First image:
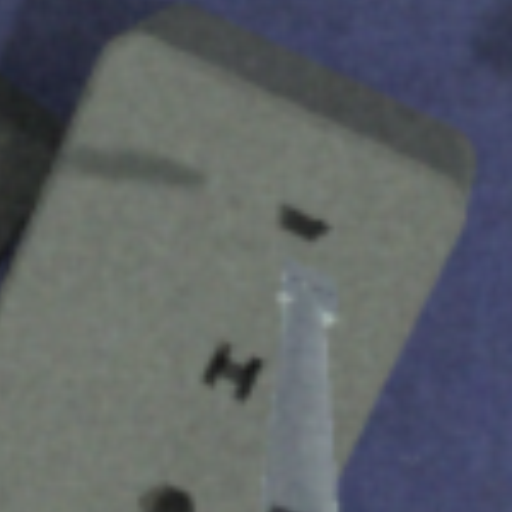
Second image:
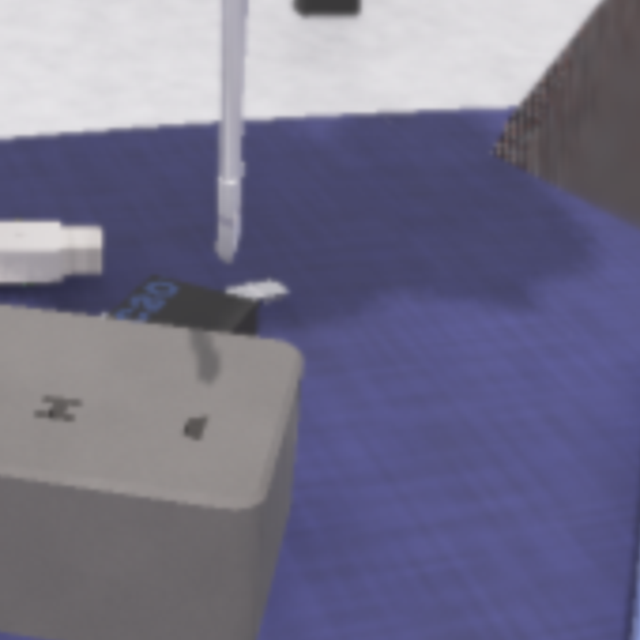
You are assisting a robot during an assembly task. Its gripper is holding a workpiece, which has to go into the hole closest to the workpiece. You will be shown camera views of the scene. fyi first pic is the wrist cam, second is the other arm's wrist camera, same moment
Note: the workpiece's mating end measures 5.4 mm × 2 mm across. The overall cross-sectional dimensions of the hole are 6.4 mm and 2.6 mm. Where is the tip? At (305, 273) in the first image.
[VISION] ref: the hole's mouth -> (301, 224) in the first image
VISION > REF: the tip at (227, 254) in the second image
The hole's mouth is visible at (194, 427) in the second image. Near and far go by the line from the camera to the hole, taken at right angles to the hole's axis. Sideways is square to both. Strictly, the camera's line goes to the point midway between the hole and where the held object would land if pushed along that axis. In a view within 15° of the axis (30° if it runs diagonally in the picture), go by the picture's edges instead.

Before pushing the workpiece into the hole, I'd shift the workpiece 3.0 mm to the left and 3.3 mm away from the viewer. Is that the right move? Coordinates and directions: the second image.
No. Tilt the workpiece's back end 8° away from the viewer, pivoting on its tip. Then make that move, and guide it straight in.
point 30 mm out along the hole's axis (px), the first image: (257, 302)
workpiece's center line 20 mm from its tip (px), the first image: (303, 350)
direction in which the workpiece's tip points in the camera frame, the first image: [0.04, -0.29, 0.96]
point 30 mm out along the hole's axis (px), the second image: (204, 219)
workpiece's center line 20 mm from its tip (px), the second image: (231, 107)
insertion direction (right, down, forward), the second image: [-0.05, 0.84, 0.55]
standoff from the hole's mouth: 27.1 mm
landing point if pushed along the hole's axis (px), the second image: (217, 442)
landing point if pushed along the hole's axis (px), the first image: (338, 207)
